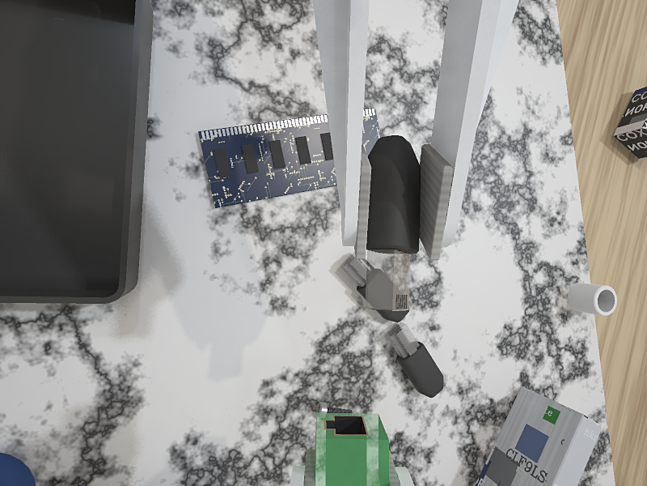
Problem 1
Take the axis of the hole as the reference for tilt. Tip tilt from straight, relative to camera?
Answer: 2° toward the camera.
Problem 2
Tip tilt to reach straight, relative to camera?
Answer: 2° away from the camera.
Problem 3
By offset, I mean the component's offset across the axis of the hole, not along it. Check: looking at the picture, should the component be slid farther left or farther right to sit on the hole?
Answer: Farther left
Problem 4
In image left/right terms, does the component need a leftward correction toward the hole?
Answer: Yes
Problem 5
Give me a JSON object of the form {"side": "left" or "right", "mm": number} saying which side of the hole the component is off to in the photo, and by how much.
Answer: {"side": "right", "mm": 9.7}
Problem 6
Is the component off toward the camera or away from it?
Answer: away
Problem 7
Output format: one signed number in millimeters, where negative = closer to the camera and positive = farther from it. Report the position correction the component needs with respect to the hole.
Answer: -2.5
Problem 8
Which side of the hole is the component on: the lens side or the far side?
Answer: the far side
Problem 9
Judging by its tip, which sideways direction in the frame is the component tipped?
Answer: Left
